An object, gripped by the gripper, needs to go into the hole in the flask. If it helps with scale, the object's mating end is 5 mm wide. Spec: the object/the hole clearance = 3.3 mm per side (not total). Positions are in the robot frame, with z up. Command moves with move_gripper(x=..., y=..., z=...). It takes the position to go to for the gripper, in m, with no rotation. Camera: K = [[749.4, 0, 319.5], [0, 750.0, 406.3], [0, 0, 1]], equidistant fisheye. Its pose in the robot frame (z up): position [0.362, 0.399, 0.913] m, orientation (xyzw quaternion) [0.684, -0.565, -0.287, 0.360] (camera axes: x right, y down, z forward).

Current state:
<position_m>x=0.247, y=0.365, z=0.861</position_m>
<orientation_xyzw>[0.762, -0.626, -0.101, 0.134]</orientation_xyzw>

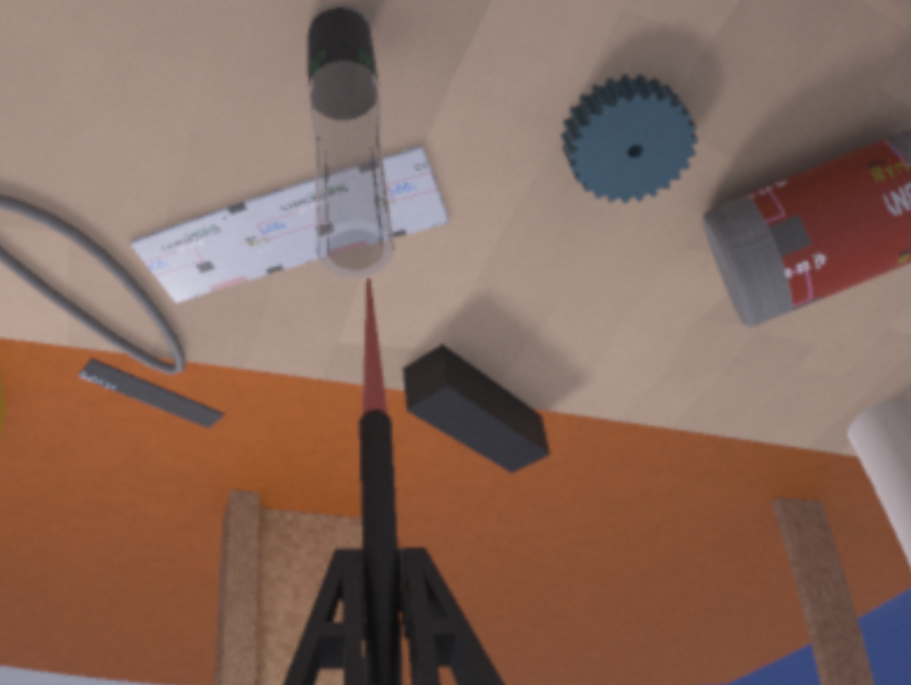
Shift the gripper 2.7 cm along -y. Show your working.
Now at x=0.247, y=0.365, z=0.861
Move by x=0.000, y=-0.027, z=0.000
x: 0.247 + 0.000 = 0.247
y: 0.365 - 0.027 = 0.338
z: 0.861 + 0.000 = 0.861
Final answer: move_gripper(x=0.247, y=0.338, z=0.861)
